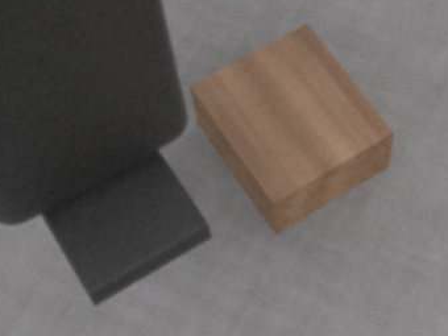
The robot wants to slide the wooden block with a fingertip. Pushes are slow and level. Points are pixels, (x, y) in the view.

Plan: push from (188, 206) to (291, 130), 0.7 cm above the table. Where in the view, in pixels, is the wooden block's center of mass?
(291, 127)

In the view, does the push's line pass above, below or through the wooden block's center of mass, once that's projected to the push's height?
Through it

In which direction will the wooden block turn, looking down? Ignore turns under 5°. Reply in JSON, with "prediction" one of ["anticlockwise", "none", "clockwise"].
{"prediction": "none"}
